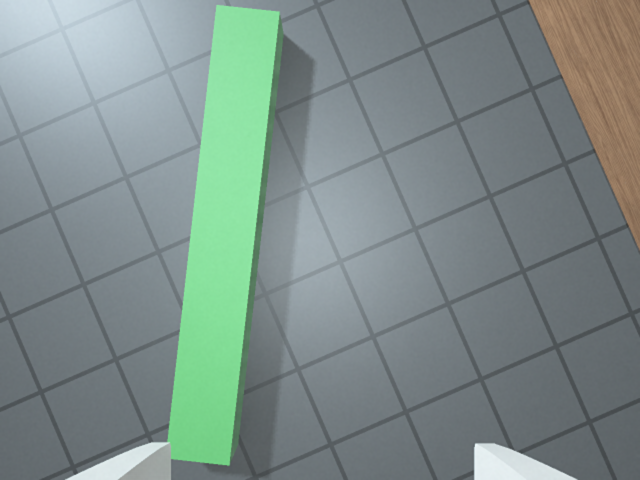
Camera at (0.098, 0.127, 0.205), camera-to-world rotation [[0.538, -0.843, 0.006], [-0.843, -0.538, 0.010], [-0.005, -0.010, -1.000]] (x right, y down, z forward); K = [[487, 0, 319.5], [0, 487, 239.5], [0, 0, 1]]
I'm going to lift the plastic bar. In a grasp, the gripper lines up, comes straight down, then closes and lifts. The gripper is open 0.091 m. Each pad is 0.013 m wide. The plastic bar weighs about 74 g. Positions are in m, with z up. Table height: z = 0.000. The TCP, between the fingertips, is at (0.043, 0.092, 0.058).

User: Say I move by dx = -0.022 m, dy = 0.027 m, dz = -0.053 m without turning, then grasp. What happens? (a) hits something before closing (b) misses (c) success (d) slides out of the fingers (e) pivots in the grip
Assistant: c
